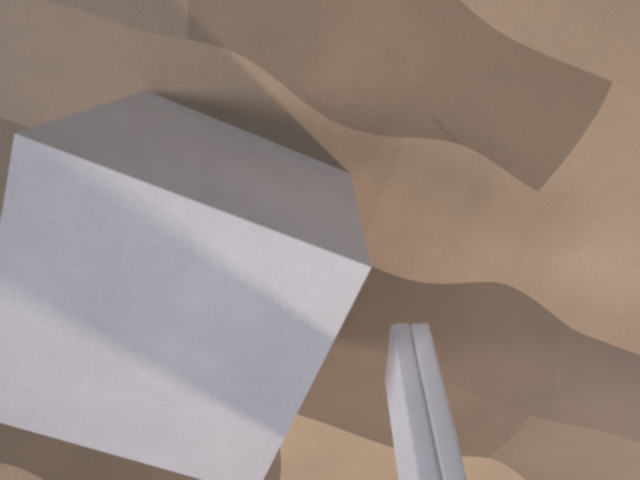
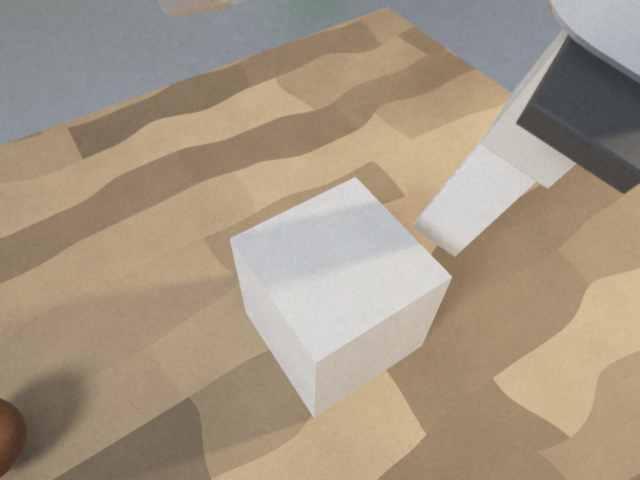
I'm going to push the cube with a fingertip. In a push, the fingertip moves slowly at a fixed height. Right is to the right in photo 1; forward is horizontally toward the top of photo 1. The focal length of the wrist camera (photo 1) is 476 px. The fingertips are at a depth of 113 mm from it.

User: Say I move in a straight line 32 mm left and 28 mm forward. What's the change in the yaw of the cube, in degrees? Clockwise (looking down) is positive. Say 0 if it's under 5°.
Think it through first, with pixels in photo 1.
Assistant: The push goes from (405, 352) to (266, 246).
In photo 1, it goes mostly left.
The center of mass is at (194, 271). Projected to the push's height, it's at (192, 276).
The push's line passes above the center of mass.
Pushing left, above the center of mass, turns it counterclockwise.
Answer: -25
